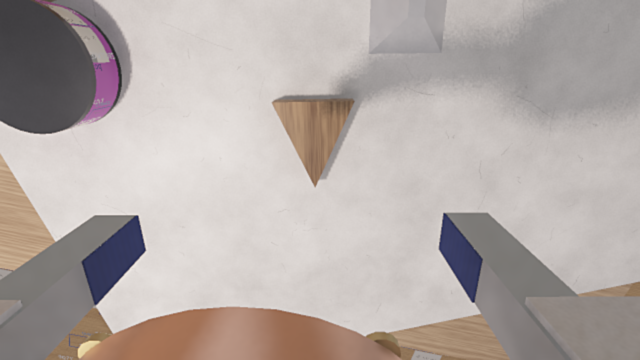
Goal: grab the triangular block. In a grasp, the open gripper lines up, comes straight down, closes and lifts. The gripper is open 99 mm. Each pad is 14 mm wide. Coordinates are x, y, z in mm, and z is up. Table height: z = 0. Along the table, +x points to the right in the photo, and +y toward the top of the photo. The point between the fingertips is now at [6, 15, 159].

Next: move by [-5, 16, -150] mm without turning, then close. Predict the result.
It's held firmly, and lifts cleanly.

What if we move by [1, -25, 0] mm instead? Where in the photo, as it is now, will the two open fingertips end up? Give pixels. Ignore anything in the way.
[158, 295] and [434, 294]

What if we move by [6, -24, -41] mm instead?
[208, 233] and [416, 232]
